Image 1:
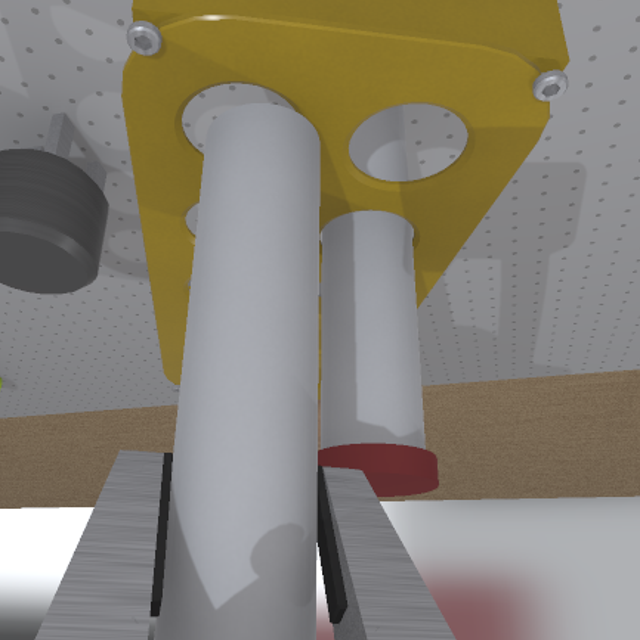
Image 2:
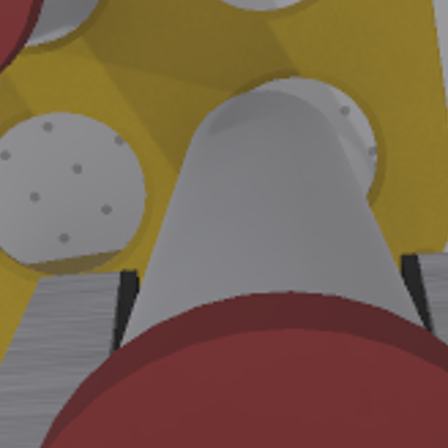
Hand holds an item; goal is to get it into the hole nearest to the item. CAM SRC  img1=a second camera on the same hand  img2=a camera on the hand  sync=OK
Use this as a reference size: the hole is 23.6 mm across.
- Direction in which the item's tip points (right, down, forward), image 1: [0.04, -0.91, 0.40]
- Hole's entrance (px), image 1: (241, 133)
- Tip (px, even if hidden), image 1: (263, 141)
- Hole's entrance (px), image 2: (295, 159)
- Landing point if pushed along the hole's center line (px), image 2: (265, 165)
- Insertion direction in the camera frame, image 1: [0.04, -0.91, 0.40]
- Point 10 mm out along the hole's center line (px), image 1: (238, 174)
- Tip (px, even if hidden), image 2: (265, 167)

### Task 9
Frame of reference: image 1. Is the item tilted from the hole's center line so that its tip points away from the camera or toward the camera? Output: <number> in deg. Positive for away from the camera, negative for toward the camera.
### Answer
0
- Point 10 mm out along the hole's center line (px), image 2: (298, 173)
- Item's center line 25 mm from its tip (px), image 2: (267, 206)
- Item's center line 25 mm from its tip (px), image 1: (257, 250)
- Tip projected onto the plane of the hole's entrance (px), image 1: (263, 135)

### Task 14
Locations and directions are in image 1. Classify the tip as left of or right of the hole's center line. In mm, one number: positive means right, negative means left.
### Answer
+4.4

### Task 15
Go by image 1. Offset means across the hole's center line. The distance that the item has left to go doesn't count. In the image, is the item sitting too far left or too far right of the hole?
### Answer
Right
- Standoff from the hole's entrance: 1.7 mm
